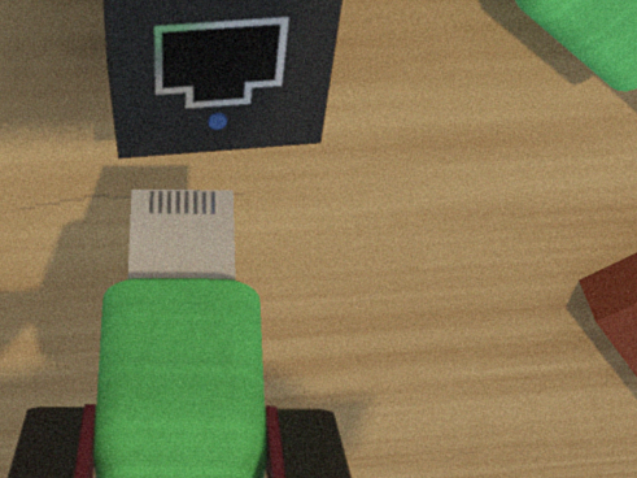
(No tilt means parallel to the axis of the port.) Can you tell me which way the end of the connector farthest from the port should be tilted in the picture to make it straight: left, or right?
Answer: Right

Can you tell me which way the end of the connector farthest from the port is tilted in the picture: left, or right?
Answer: Left

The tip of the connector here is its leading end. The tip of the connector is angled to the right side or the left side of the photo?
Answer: It is angled to the right side.

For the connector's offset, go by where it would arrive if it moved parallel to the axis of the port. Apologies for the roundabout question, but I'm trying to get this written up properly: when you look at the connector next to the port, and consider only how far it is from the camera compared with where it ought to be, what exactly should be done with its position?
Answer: Move it closer to the camera

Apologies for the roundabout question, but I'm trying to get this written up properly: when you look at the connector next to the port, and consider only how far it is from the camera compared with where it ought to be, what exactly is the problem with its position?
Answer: It's too far from the camera

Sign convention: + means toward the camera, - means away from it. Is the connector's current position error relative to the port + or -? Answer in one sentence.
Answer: The error is -.

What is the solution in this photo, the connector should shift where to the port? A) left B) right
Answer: B

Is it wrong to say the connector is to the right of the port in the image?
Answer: Yes

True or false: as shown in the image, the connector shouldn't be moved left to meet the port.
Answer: True
